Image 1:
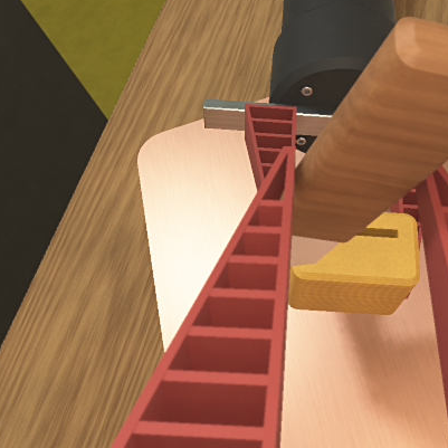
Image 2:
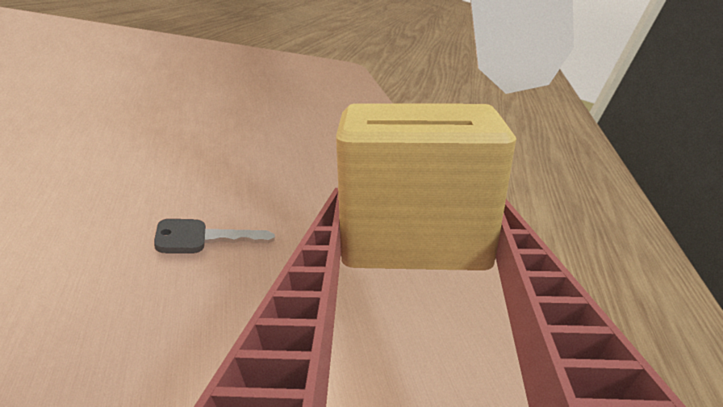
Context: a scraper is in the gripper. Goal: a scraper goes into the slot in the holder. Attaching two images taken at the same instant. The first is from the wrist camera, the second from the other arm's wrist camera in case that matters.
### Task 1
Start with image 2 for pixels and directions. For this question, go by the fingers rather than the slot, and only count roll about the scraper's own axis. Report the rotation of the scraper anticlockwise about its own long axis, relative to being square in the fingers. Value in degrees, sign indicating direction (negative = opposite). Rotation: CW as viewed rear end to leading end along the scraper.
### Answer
-1

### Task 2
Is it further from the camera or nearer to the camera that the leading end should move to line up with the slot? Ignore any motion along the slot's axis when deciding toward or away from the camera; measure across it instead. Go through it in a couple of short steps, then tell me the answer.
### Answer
Image 2: leading end at (526,89), slot at (419,122)
Image 1: leading end at (271,263), slot at (360,231)
Let g be the gap along the axis, d the offset away from image 2's camera, and s the offset to the right in image 2
s ≈ 25.2 mm
In image 2 it looks 9.6 mm out along the axis: 0.95 g + 0.32 d - 0.04 s = 9.6
In image 1 it looks -20.2 mm out along the axis: 0.42 g - 0.9 d - 0.14 s = -20.2
Solving: g = 4.3 mm, d = 20.5 mm
=> Nearer

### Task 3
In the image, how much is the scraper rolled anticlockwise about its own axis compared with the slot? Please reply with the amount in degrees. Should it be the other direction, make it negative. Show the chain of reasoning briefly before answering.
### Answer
Across its leading end, its midline runs from (505,93) to (548,84)
Matched to the slot, that would run from (505,93) to (548,84)
So it's rolled about 0°
=> 0

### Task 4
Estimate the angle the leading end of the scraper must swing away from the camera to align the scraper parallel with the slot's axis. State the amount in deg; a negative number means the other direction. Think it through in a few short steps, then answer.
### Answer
If it were straight, the scraper would be seen about 76° from end-on
It's seen about 76° from end-on
Its rear end leans 76 - 76 = 0°
=> 0

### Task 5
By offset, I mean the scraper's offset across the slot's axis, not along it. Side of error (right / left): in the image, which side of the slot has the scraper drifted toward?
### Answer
Right

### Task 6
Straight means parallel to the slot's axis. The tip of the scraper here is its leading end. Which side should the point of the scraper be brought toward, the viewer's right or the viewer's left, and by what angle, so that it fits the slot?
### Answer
The viewer's left, 13°

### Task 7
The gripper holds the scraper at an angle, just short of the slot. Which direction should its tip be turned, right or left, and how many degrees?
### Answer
Left, 13 degrees
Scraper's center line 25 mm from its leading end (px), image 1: (293,240)
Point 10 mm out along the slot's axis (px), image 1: (365,219)
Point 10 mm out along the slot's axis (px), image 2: (421,80)
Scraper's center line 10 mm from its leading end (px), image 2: (524,49)
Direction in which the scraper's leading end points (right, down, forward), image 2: [0.22, 0.88, 0.41]
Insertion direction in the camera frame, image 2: [0.01, 0.87, 0.49]
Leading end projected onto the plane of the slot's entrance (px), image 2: (524,104)
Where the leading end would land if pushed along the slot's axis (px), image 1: (271,267)
